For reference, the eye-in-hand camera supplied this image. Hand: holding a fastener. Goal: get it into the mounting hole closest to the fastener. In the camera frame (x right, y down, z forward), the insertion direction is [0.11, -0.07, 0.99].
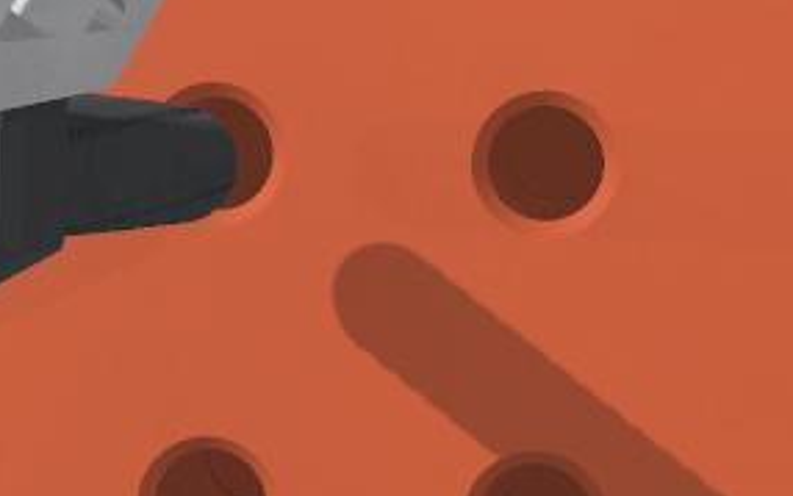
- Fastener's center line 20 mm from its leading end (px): [100, 163]
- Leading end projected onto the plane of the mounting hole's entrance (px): [214, 154]
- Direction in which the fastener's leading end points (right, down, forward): [0.13, 0.00, 0.99]
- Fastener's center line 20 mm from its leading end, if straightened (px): [108, 185]
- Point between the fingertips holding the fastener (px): [6, 177]
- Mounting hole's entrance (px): [213, 154]
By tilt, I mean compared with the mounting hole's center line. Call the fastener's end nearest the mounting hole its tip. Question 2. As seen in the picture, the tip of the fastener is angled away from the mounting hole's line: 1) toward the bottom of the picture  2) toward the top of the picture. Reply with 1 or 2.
1
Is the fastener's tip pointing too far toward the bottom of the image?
Yes
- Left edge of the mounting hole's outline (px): [157, 154]
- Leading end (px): [181, 163]
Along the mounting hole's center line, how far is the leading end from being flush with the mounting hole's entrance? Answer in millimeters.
Can't tell exactly from nearly end-on: roughly 1 to 18 mm. A side view would settle it.
